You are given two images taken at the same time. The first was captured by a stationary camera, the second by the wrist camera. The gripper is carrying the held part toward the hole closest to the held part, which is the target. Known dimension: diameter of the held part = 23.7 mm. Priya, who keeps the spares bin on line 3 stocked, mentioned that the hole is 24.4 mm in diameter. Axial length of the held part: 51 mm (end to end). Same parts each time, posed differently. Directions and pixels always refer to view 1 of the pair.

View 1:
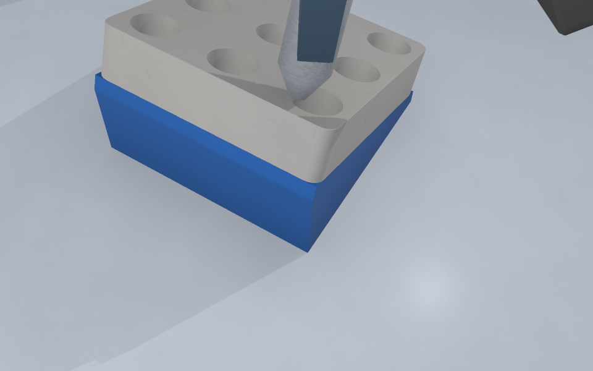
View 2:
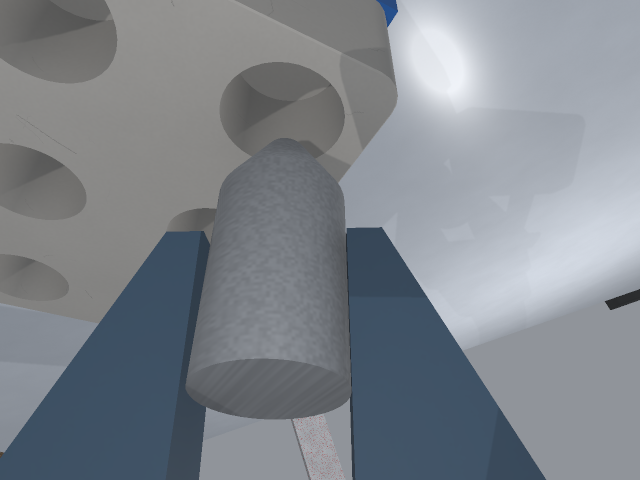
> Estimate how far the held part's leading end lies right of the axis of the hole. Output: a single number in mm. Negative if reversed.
-8.3
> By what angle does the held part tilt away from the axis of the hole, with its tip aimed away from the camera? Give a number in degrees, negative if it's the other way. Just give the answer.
0
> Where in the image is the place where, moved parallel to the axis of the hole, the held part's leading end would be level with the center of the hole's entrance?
[297, 96]
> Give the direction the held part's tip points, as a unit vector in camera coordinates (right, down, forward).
[-0.22, 0.78, 0.58]

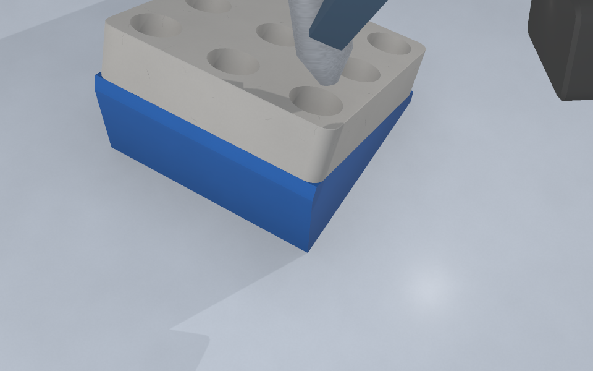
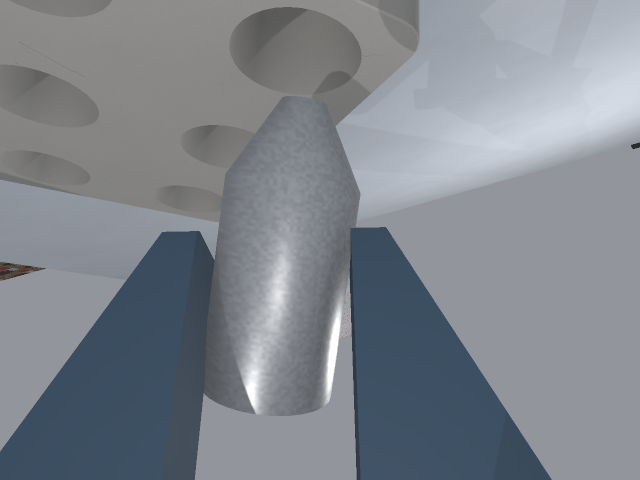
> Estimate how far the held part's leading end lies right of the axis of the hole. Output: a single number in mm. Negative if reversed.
3.1
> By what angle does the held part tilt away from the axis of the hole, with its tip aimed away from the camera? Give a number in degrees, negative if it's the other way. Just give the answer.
-3
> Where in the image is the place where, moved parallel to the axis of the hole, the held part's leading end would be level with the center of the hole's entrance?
[322, 104]
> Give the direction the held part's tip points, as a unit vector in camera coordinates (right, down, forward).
[0.14, 0.85, 0.51]

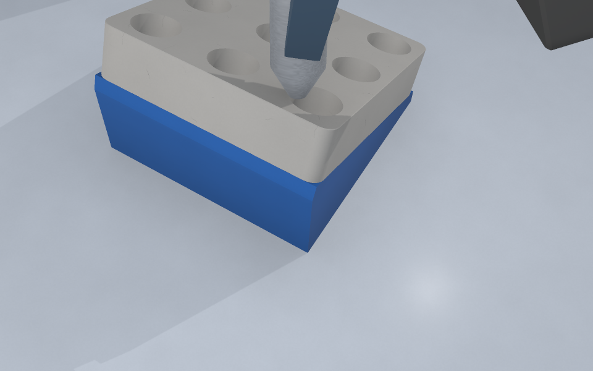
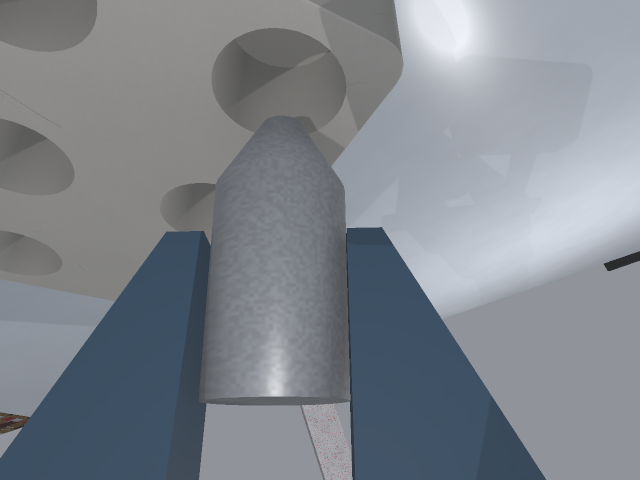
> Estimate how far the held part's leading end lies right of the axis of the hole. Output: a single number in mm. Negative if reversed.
-8.4
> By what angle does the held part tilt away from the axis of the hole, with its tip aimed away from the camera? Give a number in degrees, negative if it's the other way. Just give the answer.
2
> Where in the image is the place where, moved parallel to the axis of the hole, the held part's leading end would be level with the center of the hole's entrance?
[297, 96]
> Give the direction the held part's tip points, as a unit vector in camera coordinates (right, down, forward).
[-0.02, 0.80, 0.60]
